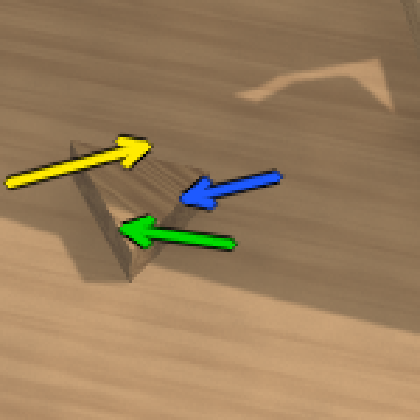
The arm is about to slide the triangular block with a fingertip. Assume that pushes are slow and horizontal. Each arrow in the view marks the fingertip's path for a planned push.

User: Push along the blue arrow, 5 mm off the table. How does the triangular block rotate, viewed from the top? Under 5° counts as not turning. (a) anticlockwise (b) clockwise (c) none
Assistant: c
